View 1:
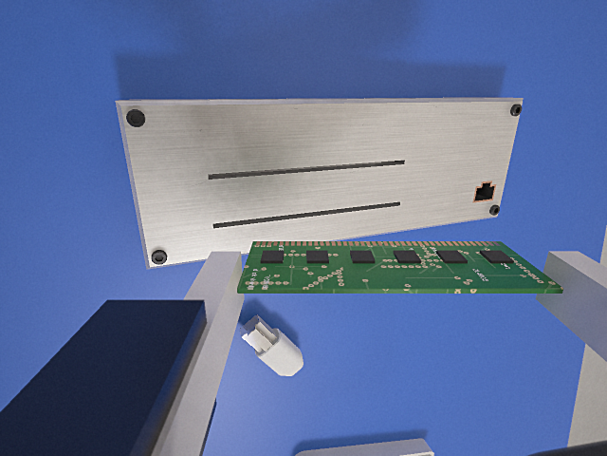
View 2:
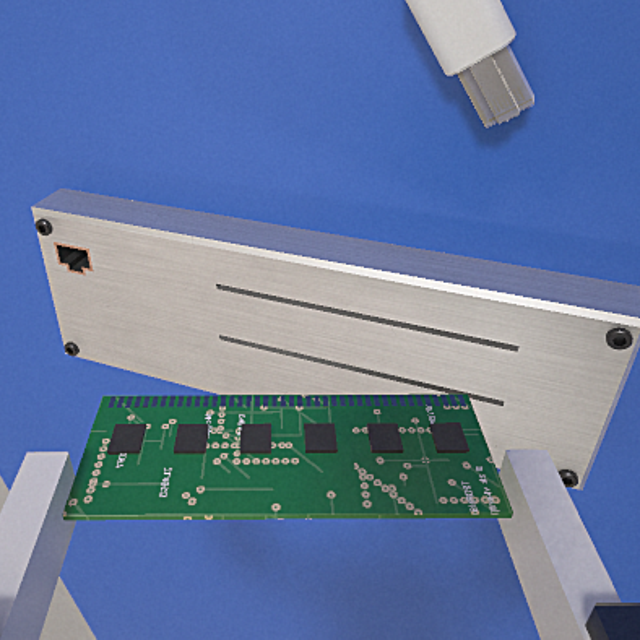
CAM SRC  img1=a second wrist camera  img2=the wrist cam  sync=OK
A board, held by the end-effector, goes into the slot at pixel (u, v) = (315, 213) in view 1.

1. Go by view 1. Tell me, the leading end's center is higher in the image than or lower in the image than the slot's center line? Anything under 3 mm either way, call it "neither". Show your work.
Leading end at (376, 243), slot at (315, 213)
Gap along the axis ≈ 36.8 mm
Pushed straight in, it lands at (333, 211)
Its miss has a component of 0.5 px toward the top of the picture
Scale that way ≈ 2.15 px/mm
Offset = 0.5 / 2.15 = 0.2 mm
Answer: neither
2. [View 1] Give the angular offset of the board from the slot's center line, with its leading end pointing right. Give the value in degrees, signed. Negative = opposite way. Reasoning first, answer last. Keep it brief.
Leading end at (376, 243)
30 mm back along its center line: (398, 287)
If it were straight, that would be at (433, 284)
The difference has a component of 32.0 px left
At about 3.13 px/mm, that's 32.0 / 3.13 = 10.2 mm
Its rear end leans asin(10.2 / 30) = 20° that way, so its leading end points right
Answer: 20
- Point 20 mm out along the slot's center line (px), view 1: (334, 230)
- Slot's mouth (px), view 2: (356, 315)
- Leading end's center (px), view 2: (285, 396)
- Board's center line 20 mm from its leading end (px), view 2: (286, 466)
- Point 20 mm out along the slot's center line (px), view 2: (338, 359)
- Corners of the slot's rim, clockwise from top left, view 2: (221, 284), (512, 344), (510, 350), (221, 290)
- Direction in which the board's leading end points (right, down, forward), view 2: [0.00, -0.52, 0.86]
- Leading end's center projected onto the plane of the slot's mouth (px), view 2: (327, 310)
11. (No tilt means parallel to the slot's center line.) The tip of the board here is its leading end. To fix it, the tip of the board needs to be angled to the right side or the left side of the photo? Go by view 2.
It needs to be angled to the right side.
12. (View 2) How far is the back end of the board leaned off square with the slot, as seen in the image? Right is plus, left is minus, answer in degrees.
19°
